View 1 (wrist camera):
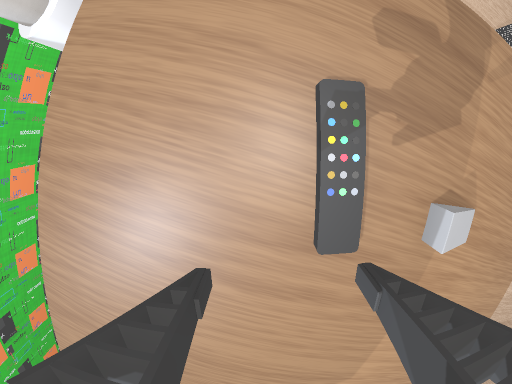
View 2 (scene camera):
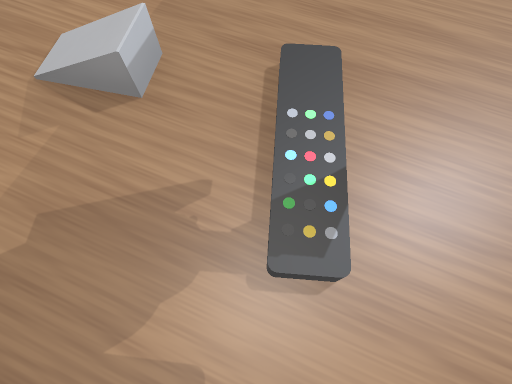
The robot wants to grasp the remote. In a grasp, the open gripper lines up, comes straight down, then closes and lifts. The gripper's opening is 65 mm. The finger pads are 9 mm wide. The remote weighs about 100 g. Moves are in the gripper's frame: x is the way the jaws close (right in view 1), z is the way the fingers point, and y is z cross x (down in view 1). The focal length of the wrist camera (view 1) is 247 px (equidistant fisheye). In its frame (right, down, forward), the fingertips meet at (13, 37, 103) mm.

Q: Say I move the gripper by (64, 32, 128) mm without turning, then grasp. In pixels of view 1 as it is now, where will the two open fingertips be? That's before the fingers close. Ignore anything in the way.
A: (305, 234) and (366, 231)

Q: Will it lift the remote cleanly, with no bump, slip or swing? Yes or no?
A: Yes

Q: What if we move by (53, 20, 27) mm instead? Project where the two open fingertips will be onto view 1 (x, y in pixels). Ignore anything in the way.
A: (315, 280) and (411, 269)

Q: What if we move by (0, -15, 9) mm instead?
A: (212, 239) and (353, 235)
